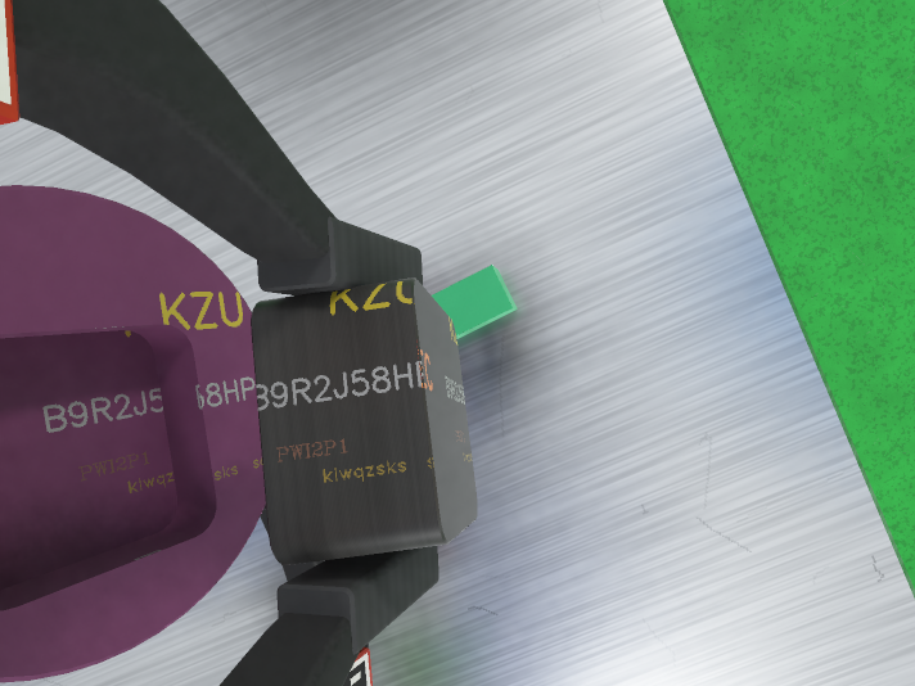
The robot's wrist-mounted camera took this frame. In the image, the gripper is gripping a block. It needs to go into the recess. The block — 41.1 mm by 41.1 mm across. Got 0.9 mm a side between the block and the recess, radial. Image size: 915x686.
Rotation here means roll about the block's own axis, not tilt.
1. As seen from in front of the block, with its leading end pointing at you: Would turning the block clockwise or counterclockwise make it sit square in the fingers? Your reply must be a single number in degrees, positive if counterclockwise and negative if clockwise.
-8
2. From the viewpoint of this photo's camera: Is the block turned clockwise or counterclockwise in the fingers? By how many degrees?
8 degrees clockwise
